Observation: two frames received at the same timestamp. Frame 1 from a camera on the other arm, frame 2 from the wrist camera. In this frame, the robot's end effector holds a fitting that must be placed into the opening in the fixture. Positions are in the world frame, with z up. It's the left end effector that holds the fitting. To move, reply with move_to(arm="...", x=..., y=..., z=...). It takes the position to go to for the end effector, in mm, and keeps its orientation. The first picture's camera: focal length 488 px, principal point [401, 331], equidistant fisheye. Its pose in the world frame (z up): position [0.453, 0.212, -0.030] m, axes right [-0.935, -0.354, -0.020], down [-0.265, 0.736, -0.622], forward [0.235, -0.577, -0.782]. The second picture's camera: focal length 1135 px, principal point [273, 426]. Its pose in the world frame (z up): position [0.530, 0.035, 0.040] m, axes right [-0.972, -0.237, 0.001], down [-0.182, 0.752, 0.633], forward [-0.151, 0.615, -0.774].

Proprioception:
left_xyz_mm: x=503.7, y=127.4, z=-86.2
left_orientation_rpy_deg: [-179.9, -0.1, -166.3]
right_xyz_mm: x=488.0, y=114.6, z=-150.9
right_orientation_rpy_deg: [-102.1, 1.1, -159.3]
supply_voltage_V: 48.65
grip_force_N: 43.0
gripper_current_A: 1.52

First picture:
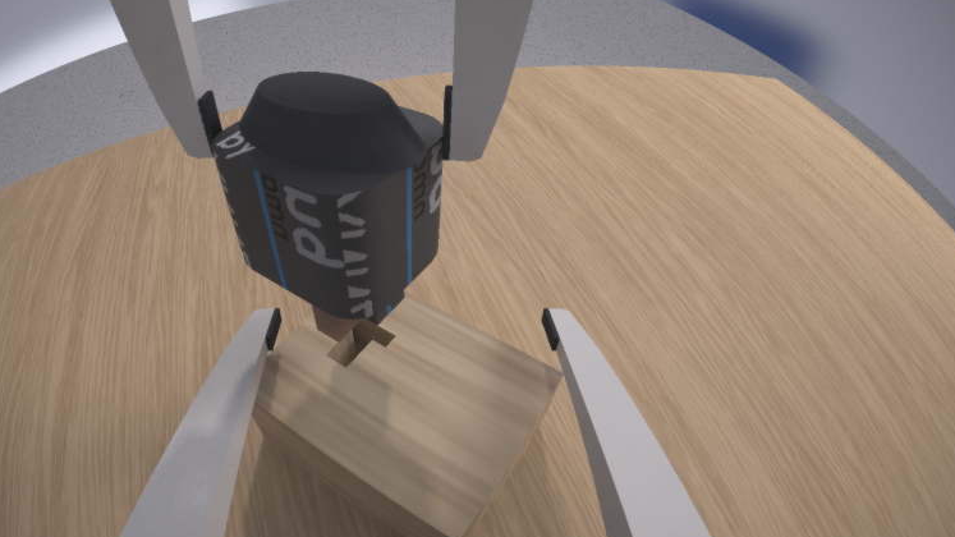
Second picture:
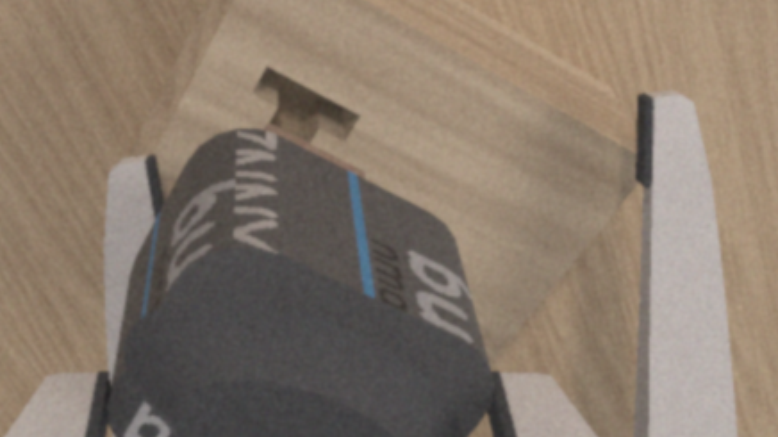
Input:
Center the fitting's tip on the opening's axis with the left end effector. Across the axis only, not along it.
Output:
move_to(arm="left", x=504.5, y=124.7, z=-86.2)
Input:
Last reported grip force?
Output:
43.0 N
